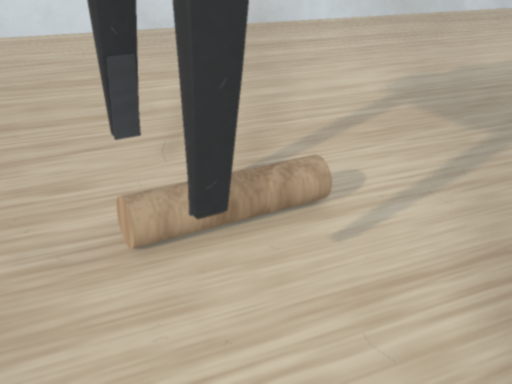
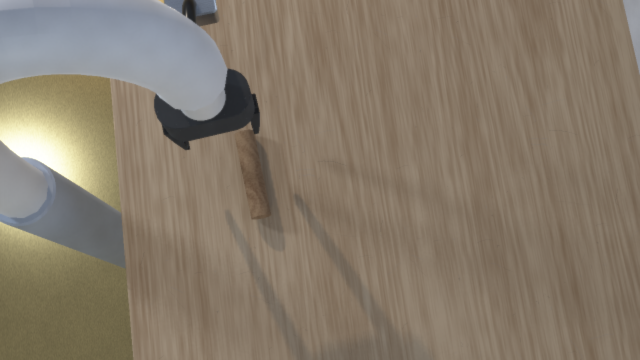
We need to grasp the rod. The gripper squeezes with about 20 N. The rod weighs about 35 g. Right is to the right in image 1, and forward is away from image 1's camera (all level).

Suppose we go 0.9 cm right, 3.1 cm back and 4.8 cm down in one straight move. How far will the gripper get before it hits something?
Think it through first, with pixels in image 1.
Path of the gripper's tip: [161, 169] to [179, 309]
Height above the table: 4.9 cm to 0.1 cm
After 3.0 cm, a finger hits the rod at [122, 199].
Answer: About 3.0 cm
